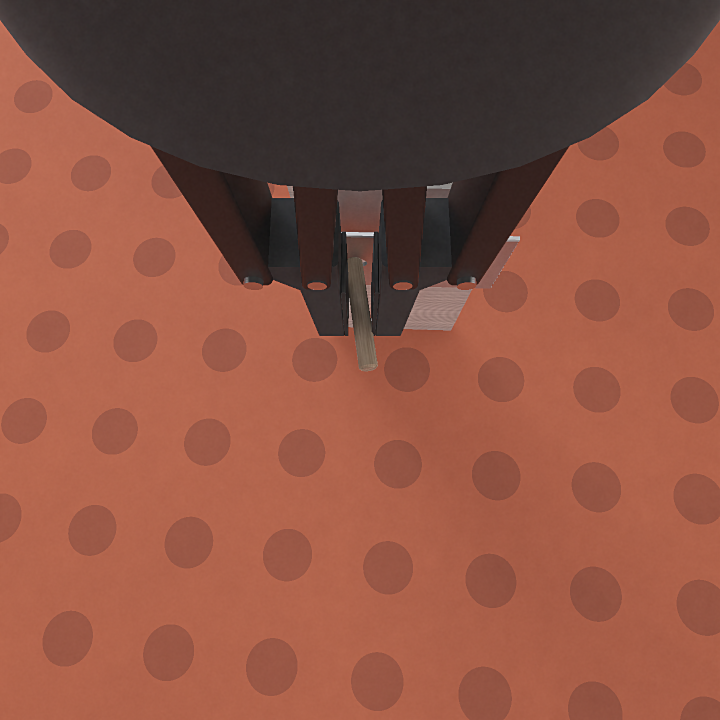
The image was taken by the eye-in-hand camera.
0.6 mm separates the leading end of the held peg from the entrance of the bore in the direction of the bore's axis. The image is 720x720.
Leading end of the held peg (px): (353, 260)
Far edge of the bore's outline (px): (357, 266)
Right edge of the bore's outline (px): (367, 263)
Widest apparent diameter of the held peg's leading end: 13 px
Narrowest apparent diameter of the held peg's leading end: 6 px
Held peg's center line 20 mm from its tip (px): (360, 314)
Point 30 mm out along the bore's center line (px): (354, 346)
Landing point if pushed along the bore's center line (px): (353, 258)
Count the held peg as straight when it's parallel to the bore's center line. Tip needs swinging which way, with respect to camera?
Toward the camera.
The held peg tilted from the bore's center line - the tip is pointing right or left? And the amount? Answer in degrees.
9.9° left
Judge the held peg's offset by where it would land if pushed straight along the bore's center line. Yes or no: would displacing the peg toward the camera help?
No
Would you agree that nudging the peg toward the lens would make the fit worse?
Yes
